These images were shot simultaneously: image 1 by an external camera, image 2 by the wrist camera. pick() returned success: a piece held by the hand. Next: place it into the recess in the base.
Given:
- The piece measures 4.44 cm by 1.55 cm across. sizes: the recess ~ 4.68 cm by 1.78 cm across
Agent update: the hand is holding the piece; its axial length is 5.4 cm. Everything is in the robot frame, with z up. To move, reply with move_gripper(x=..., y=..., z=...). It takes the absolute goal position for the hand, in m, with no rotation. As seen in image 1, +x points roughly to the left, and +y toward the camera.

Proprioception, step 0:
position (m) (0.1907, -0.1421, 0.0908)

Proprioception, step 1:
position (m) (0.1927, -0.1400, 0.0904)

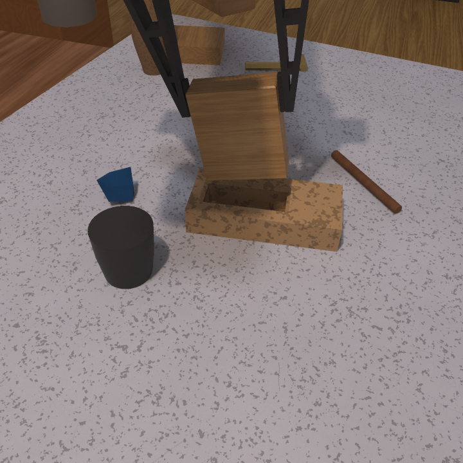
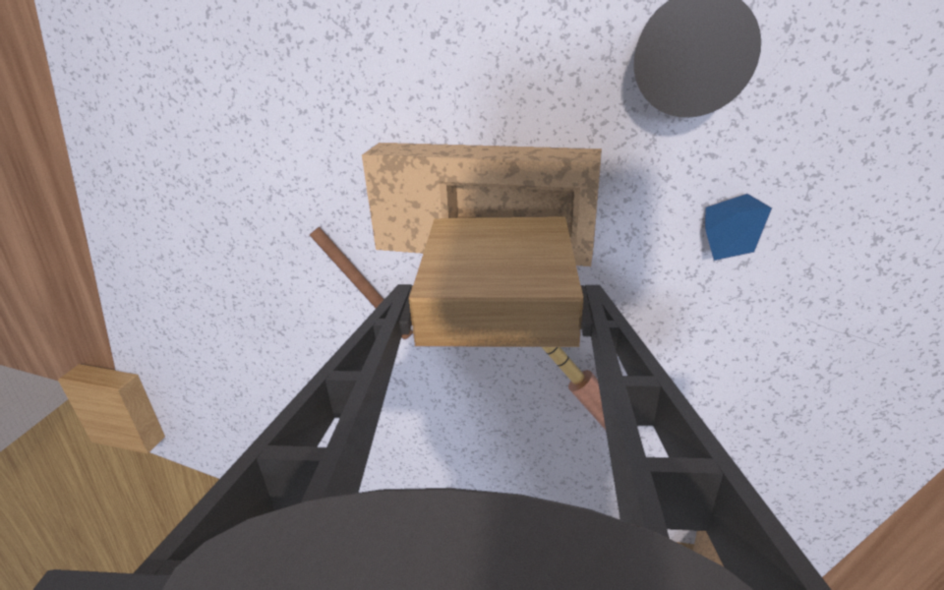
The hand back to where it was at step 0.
move_gripper(x=0.1907, y=-0.1421, z=0.0908)
